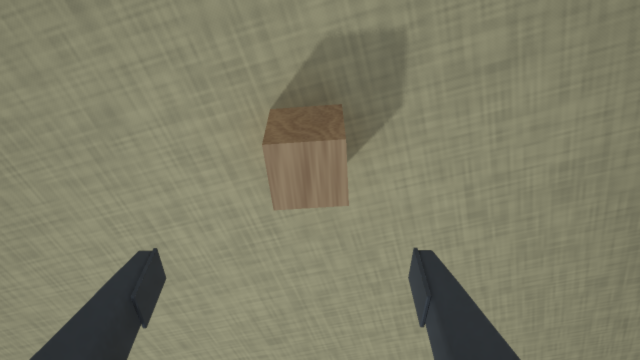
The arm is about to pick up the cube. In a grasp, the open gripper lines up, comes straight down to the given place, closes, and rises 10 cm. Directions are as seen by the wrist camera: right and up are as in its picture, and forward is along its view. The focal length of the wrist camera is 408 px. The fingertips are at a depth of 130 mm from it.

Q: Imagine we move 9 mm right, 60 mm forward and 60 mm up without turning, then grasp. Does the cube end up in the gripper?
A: No

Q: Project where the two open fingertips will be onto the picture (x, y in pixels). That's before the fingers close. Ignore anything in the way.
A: (230, 108) and (400, 108)

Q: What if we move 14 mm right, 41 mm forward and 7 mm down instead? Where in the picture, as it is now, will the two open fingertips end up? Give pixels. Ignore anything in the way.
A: (232, 259) and (421, 259)

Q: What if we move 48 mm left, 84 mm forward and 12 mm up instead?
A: (133, 206) and (284, 206)

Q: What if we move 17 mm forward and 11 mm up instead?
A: (180, 222) and (400, 222)
